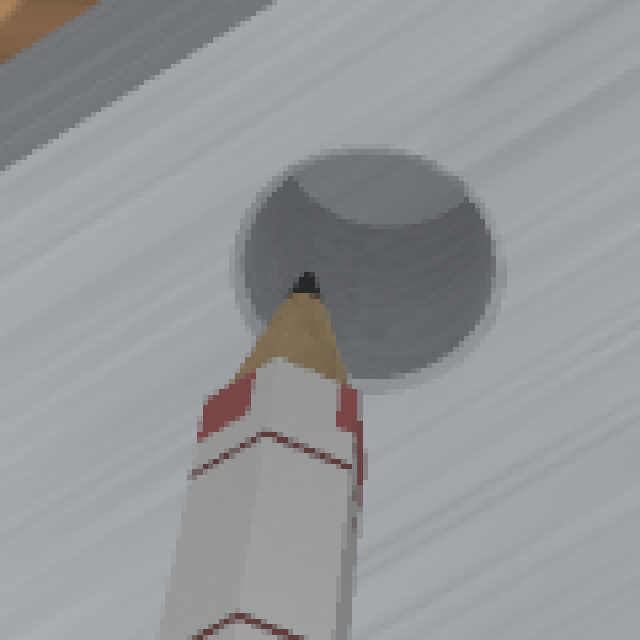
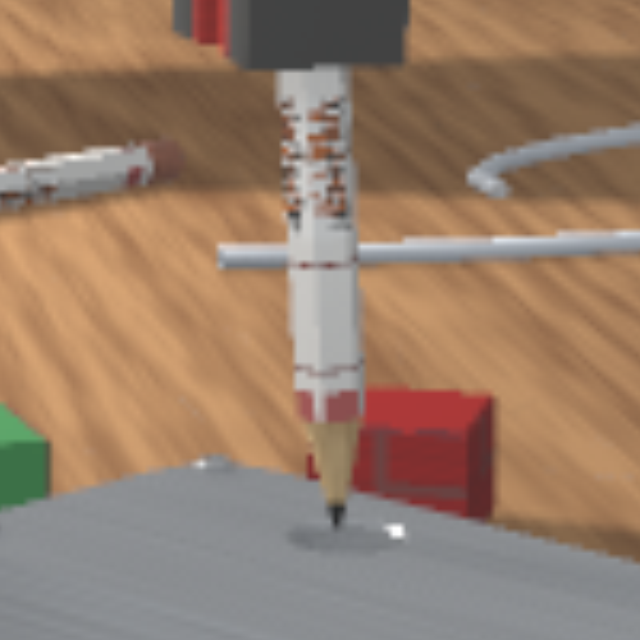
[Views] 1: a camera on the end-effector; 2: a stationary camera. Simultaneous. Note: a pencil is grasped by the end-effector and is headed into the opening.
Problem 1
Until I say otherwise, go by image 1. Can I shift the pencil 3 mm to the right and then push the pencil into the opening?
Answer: No. Tilt the pencil's tail end 4° nearer to the camera, pivoting on its leading end. Then make that move, and slide it straight in.
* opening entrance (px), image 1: [368, 272]
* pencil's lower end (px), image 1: [307, 279]
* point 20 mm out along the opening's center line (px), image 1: [343, 461]
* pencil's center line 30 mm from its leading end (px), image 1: [257, 625]
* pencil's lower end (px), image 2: [338, 527]
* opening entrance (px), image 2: [347, 536]
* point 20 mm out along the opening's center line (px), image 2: [349, 381]
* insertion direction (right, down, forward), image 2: [-0.04, 0.97, 0.24]
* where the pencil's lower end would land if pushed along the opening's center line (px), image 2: [338, 529]
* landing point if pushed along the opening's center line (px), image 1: [308, 277]
